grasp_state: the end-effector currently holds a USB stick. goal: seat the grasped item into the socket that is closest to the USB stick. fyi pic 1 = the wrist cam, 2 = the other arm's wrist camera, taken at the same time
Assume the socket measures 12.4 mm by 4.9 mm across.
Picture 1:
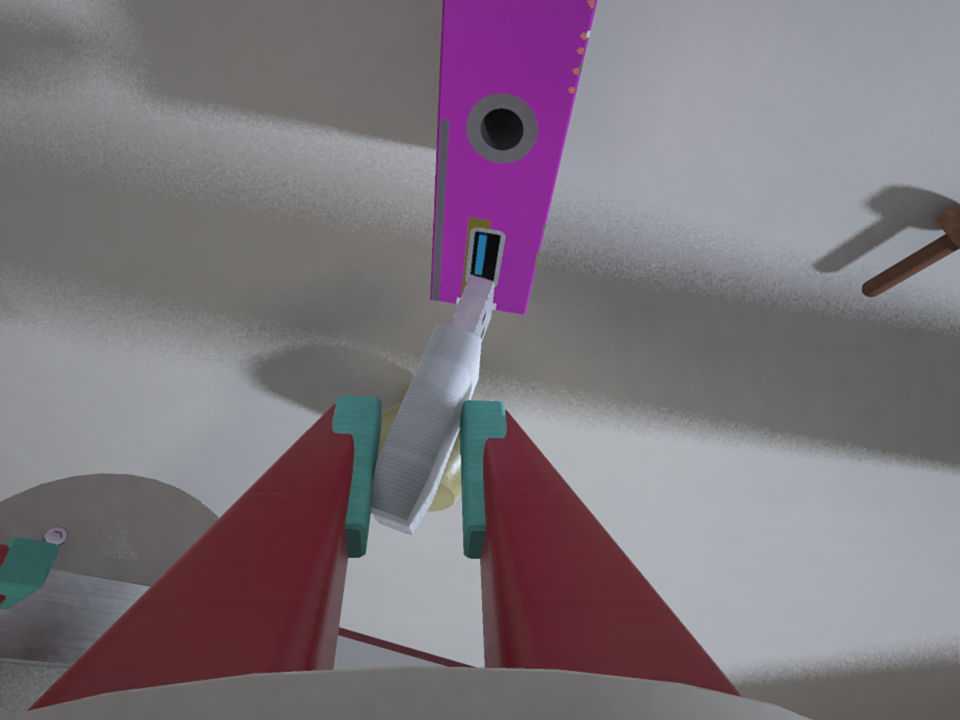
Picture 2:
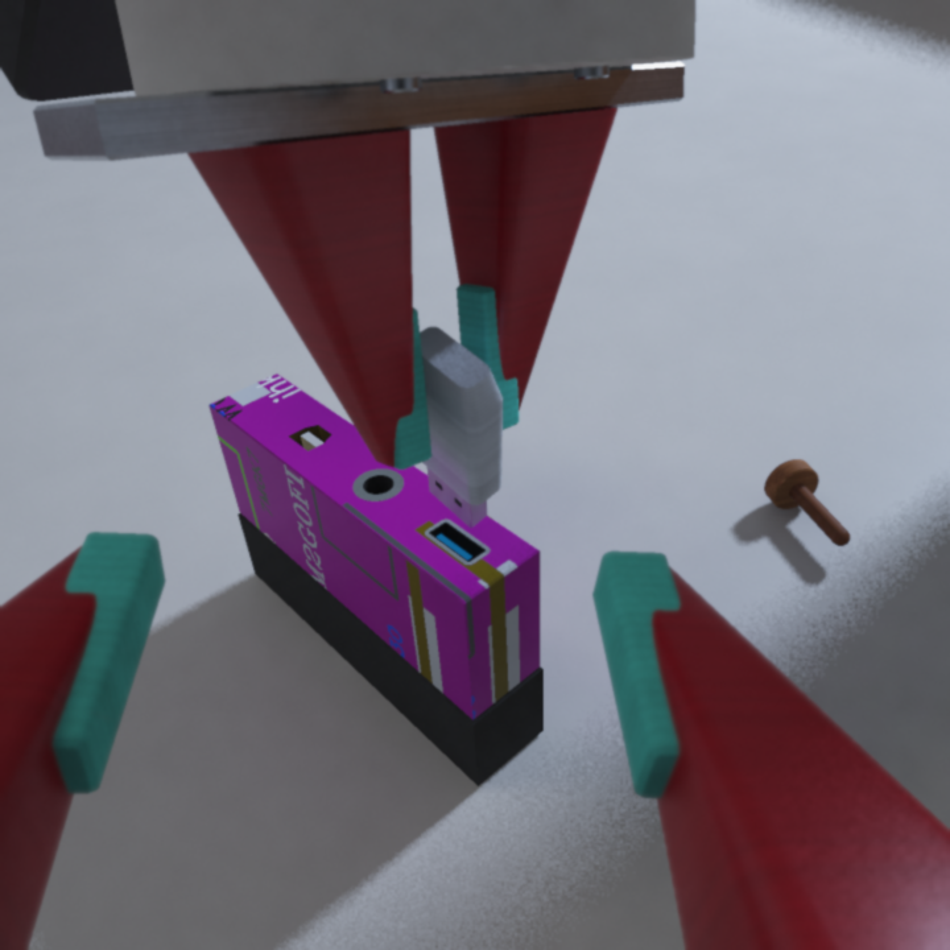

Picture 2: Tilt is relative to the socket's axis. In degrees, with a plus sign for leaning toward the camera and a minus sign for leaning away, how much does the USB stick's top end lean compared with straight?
+17°

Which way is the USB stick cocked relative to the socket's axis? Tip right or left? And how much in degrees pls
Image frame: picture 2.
0°

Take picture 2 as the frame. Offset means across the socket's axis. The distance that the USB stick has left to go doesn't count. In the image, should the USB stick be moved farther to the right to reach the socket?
No

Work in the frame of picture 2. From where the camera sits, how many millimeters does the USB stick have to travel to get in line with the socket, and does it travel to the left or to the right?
0.8 mm, to the left
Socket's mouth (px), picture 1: (484, 258)
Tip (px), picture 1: (481, 296)
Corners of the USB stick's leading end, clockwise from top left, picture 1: (470, 273), (495, 281), (491, 317), (469, 310)
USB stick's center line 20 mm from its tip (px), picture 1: (443, 392)
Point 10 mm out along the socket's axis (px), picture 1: (477, 293)
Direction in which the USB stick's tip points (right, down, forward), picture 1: [0.32, -0.84, 0.44]
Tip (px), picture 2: (458, 503)
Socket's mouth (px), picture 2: (457, 541)
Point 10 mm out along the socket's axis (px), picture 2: (453, 503)
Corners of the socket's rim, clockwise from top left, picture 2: (427, 532), (446, 521), (487, 550), (468, 563)
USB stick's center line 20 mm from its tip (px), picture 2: (454, 441)
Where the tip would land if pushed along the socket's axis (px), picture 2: (461, 541)
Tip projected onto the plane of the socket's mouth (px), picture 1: (487, 261)

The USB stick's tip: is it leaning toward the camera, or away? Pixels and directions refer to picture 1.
toward

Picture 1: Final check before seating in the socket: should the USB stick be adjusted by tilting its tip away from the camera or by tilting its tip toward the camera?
It should be adjusted by tilting its tip 14° away from the camera.
